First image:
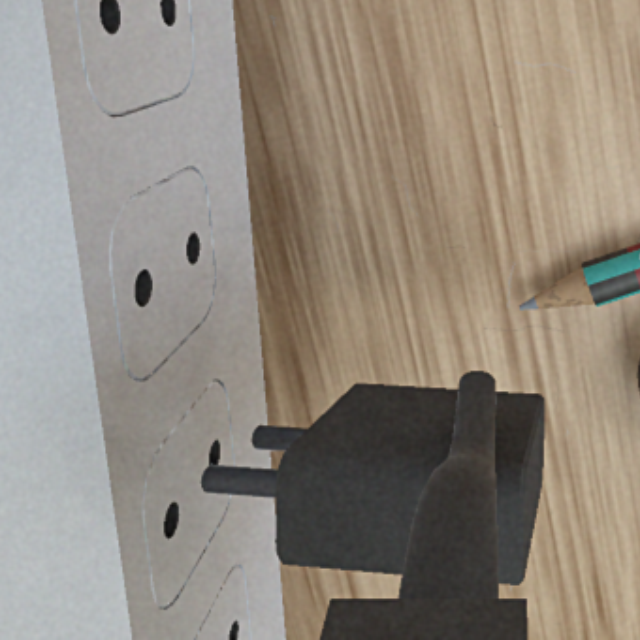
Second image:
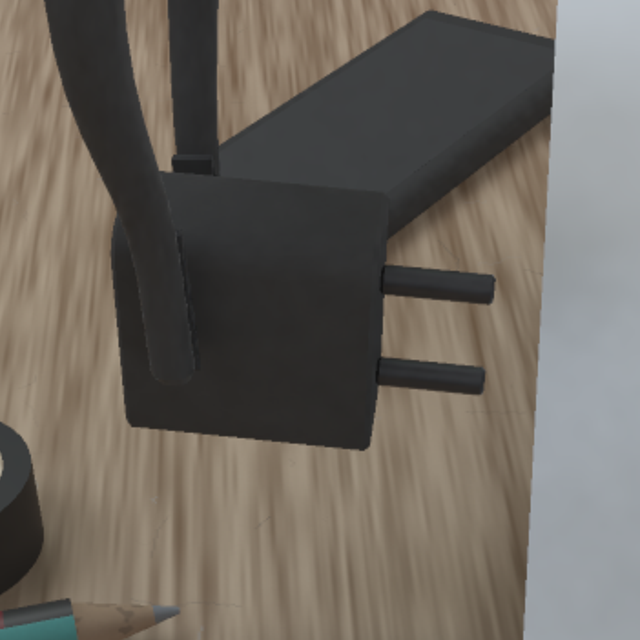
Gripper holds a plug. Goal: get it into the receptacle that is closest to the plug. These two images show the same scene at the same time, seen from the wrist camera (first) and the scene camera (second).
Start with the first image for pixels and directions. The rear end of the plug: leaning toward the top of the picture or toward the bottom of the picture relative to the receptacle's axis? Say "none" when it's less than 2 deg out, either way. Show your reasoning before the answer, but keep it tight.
Leading end at (232, 456)
50 mm back along its center line: (515, 476)
If it were straight, that would be at (517, 461)
The difference has a component of 15.4 px toward the bottom of the picture
At about 6.2 px/mm, that's 15.4 / 6.2 = 2.5 mm
Its rear end leans asin(2.5 / 50) = 3° that way, so its leading end points toward the top of the picture
Answer: down
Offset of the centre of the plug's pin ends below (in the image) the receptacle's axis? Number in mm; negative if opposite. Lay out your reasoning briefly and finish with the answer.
Leading end at (232, 456), receptacle at (194, 485)
Gap along the axis ≈ 8.0 mm
Pushed straight in, it lands at (187, 455)
Its miss has a component of 30.6 px toward the top of the picture
Scale that way ≈ 6.02 px/mm
Offset = 30.6 / 6.02 = 5.1 mm
Answer: -5.1
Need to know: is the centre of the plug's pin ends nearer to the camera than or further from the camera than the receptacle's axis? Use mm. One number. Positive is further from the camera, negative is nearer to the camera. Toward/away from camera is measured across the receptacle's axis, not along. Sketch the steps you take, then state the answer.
The first image: leading end at (232, 456), receptacle at (194, 485)
The second image: leading end at (489, 337), receptacle at (545, 320)
Let g be the gap along the axis, d the offset away from the first image's camera, and s the offset downward in the first image
s ≈ -5.1 mm
In the first image it looks 5.5 mm out along the axis: 0.93 g + 0.37 d + 0.01 s = 5.5
In the second image it looks 8.1 mm out along the axis: 1.0 g - 0.01 d - 0.01 s = 8.1
Solving: g = 8.0 mm, d = -5.1 mm
Answer: -5.1
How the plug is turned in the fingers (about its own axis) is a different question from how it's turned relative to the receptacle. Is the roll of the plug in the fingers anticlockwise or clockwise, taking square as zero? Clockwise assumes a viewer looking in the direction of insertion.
clockwise
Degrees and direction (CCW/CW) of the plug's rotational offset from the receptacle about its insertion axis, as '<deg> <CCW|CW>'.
11 CW
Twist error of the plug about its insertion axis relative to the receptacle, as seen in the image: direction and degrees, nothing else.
clockwise 11°
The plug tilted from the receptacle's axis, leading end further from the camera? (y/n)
yes
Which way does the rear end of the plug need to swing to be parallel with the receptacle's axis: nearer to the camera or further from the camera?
further
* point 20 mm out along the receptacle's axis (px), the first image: (304, 488)
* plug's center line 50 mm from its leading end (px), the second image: (152, 303)
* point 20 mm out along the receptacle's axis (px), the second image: (412, 317)
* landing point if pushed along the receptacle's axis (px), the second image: (544, 338)
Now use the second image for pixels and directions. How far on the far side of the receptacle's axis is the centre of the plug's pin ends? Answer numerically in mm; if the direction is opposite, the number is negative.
-6.8
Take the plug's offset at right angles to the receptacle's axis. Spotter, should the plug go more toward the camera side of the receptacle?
No
